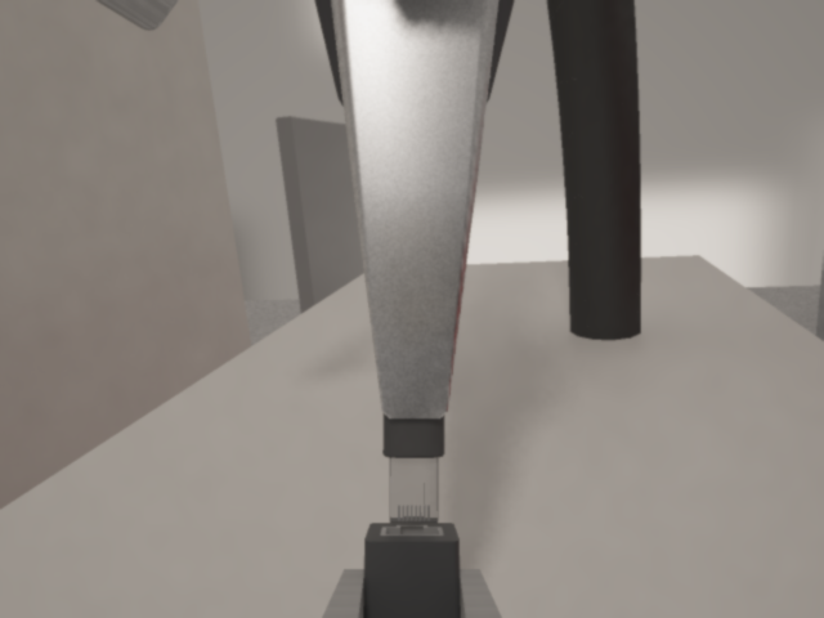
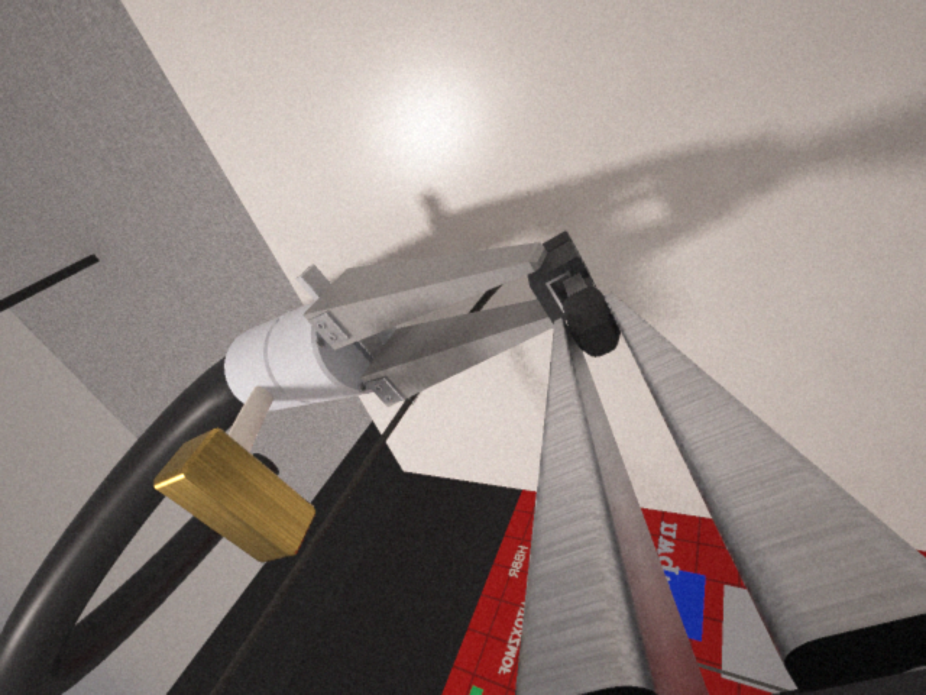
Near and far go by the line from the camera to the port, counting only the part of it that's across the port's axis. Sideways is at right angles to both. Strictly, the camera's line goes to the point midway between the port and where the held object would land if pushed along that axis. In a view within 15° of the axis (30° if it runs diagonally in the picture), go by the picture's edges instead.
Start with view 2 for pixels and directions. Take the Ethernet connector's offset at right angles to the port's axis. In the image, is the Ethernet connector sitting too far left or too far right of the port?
Right
